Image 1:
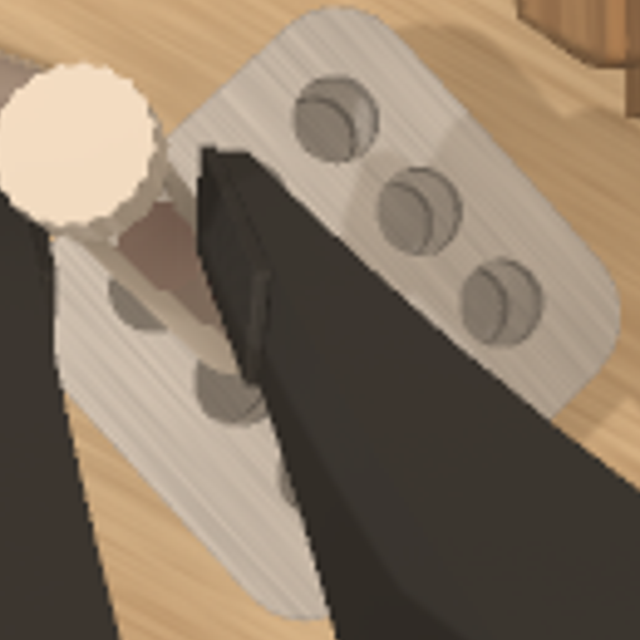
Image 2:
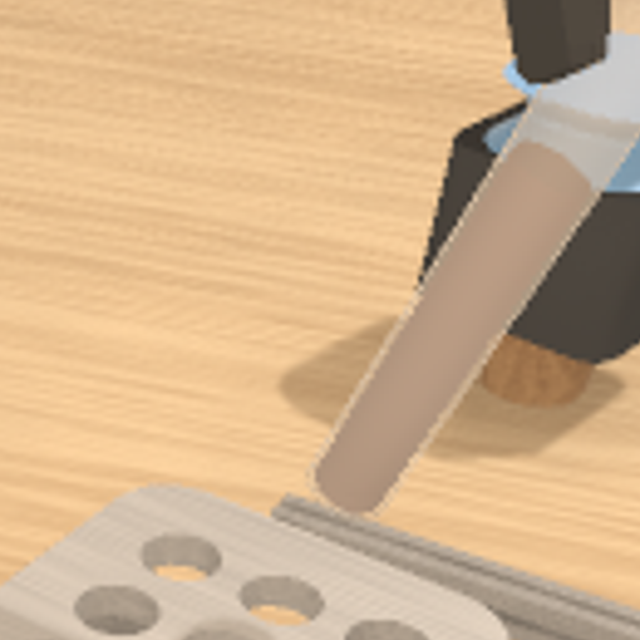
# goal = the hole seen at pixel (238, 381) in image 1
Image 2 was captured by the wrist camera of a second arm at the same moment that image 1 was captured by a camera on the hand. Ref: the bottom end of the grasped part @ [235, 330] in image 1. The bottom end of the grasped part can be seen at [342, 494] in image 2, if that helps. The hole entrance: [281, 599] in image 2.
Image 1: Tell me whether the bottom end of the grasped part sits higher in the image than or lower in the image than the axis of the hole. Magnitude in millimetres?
7.6 mm higher
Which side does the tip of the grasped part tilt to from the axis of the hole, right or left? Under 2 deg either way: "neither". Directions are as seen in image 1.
Right
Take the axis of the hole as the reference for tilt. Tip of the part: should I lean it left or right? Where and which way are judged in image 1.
Left.
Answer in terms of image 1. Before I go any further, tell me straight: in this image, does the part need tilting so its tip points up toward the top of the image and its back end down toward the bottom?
Yes
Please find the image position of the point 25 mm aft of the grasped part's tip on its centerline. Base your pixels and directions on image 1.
[202, 292]
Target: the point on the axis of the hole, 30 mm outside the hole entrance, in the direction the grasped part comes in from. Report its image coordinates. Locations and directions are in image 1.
[259, 384]
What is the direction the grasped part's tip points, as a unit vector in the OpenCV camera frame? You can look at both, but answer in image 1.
[0.35, 0.26, 0.90]
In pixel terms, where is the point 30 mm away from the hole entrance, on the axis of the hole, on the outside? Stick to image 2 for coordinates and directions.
[319, 424]
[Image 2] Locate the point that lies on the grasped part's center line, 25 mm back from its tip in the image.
[437, 347]
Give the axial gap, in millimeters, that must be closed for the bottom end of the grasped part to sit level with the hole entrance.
22.9 mm
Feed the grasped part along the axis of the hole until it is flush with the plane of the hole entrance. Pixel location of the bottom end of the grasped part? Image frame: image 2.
[311, 625]
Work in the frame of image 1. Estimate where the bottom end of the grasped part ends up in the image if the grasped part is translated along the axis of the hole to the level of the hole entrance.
[221, 333]
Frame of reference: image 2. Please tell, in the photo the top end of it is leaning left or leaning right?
right
